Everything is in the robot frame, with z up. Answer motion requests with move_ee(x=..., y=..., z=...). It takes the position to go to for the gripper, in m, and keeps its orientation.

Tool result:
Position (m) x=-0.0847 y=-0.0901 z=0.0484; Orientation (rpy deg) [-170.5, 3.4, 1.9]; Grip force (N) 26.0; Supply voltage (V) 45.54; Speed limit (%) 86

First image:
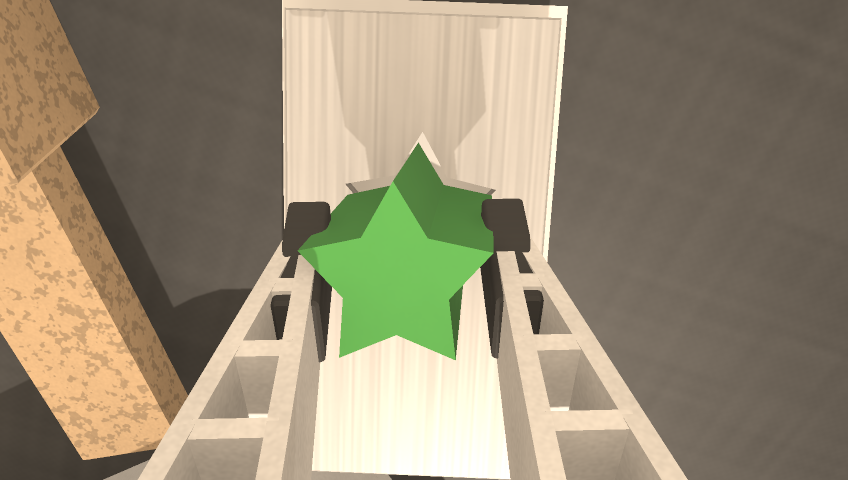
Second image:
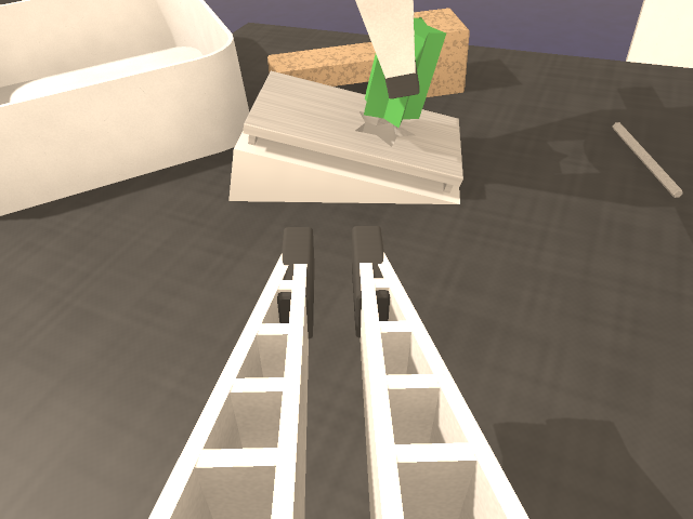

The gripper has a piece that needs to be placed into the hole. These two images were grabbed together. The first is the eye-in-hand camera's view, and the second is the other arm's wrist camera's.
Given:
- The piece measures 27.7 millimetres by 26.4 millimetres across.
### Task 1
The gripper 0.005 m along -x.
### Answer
move_ee(x=-0.0897, y=-0.0901, z=0.0484)

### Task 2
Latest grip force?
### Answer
26.0 N
